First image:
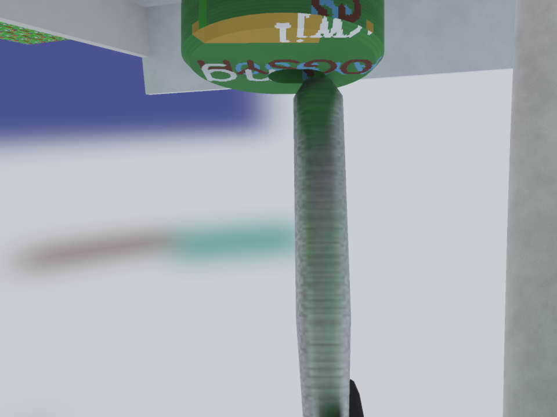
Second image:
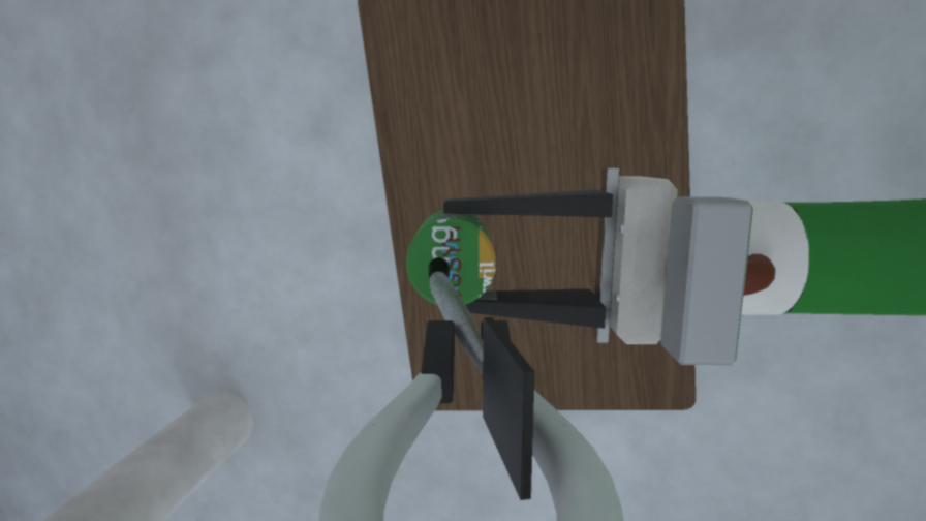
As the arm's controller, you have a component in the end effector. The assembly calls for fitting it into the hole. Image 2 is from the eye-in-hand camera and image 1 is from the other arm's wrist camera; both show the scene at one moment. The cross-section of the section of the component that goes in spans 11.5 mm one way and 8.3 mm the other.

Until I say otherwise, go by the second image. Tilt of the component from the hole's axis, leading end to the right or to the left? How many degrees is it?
10.3° left
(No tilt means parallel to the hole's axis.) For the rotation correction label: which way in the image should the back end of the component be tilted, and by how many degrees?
Left, 10.3°
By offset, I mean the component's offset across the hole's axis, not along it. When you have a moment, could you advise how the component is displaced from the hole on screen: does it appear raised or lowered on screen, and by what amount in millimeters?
Lowered, 5 mm
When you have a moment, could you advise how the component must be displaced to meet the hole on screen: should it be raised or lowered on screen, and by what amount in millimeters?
Raised, 5 mm
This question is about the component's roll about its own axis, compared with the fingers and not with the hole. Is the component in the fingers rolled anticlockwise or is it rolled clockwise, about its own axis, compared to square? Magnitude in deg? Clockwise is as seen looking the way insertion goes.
0.0°
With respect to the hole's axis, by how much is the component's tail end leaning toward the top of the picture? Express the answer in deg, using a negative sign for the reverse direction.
-0.3
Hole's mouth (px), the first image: (296, 76)
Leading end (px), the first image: (317, 82)
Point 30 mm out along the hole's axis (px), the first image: (296, 205)
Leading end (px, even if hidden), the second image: (437, 281)
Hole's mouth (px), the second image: (438, 270)
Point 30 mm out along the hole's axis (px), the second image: (435, 285)
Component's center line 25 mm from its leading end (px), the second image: (445, 294)
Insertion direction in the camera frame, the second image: [0.00, -0.19, 0.98]
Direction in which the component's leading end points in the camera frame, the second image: [-0.18, -0.19, 0.96]
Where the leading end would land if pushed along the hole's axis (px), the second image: (437, 280)
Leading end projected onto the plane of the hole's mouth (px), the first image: (317, 77)
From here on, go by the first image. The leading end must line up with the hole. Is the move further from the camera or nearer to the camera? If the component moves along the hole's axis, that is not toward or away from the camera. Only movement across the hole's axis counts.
Nearer
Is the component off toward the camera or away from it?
away
